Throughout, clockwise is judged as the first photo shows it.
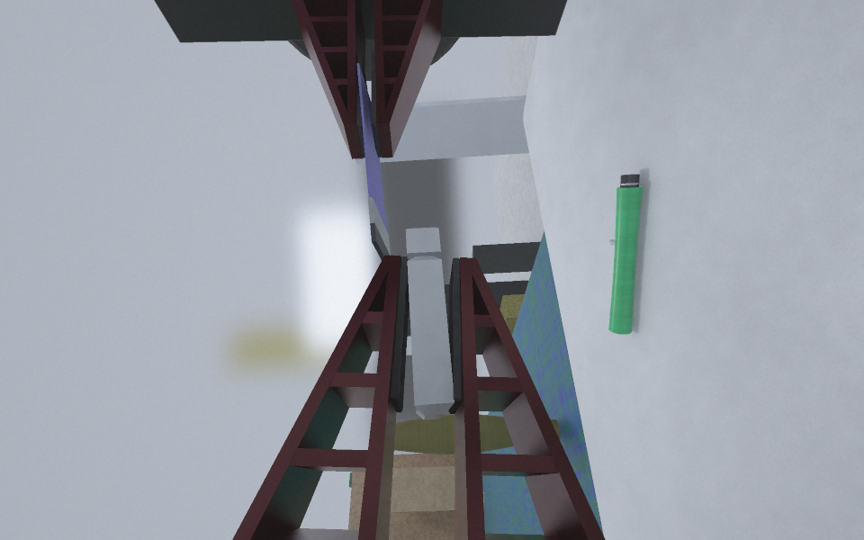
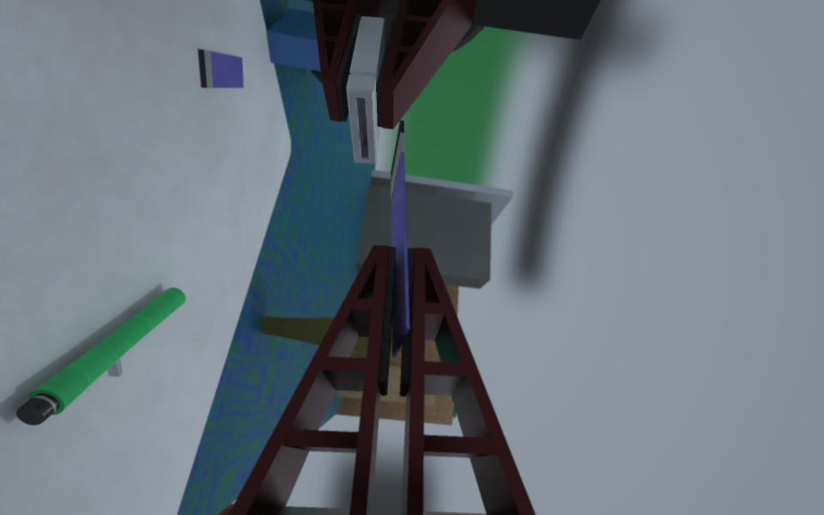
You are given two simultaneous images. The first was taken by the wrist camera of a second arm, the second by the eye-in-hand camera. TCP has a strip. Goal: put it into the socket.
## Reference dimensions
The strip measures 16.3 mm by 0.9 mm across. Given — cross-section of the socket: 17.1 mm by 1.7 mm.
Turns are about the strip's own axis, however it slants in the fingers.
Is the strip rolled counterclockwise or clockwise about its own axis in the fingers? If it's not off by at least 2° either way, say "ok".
Counterclockwise
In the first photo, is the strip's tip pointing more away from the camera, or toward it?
Toward
